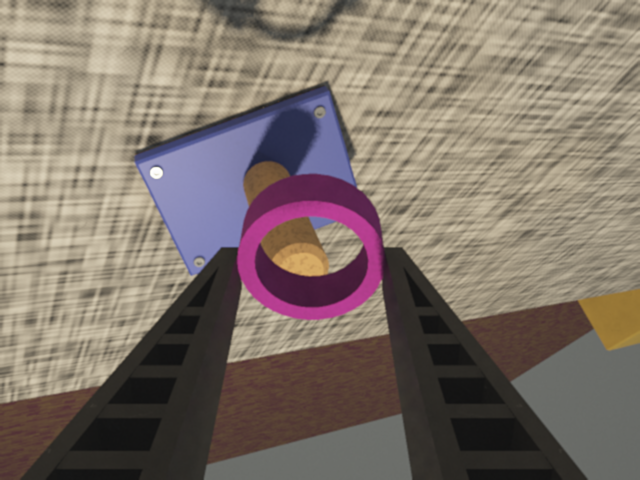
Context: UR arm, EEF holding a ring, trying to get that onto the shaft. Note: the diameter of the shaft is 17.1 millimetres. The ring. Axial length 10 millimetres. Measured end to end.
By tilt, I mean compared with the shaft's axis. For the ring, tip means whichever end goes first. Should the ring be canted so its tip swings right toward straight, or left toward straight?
Left
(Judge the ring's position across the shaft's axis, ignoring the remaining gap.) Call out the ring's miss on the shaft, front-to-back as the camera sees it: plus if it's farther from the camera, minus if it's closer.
-32.8 mm
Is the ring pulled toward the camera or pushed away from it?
pulled
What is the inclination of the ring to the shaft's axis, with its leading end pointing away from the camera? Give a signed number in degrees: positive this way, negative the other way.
-1
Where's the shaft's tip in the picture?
(300, 273)
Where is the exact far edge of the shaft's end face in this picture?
(307, 291)
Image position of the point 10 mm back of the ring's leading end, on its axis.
(311, 263)
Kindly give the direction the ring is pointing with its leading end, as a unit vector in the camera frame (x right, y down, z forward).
[0.00, -0.57, 0.82]
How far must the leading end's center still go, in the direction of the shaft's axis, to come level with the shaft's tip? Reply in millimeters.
36.9 mm
